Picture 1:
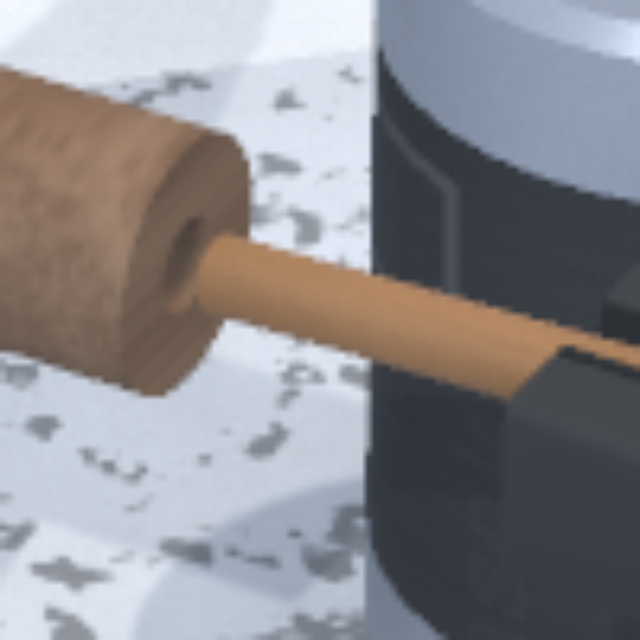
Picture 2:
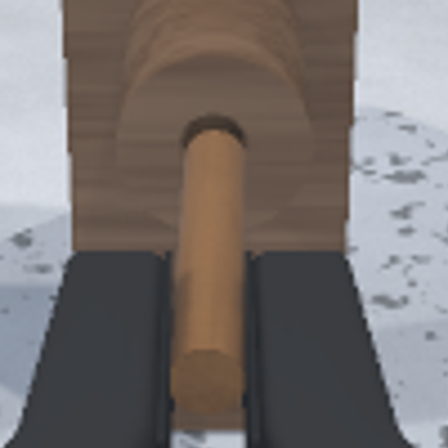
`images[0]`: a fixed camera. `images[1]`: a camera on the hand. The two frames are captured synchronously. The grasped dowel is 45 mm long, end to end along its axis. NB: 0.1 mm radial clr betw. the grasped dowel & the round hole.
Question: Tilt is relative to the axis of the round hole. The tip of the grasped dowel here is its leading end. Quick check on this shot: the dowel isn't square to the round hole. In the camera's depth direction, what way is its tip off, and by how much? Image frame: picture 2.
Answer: Away from the camera, 2.4°
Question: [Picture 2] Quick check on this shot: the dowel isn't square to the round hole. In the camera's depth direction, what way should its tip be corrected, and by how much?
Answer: Toward the camera, 2.4°
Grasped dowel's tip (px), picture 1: [217, 273]
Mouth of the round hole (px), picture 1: [186, 264]
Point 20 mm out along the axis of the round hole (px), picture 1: [423, 337]
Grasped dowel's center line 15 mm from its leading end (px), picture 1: [393, 323]
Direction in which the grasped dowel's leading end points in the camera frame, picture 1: [-0.84, -0.18, 0.51]
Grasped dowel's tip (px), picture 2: [214, 158]
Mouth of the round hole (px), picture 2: [214, 147]
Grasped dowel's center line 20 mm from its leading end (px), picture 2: [211, 244]
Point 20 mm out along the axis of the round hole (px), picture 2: [215, 239]
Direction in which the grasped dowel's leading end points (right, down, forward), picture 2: [0.02, -0.48, 0.88]
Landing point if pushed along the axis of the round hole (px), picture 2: [214, 147]
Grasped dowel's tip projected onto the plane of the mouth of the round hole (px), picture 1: [187, 264]
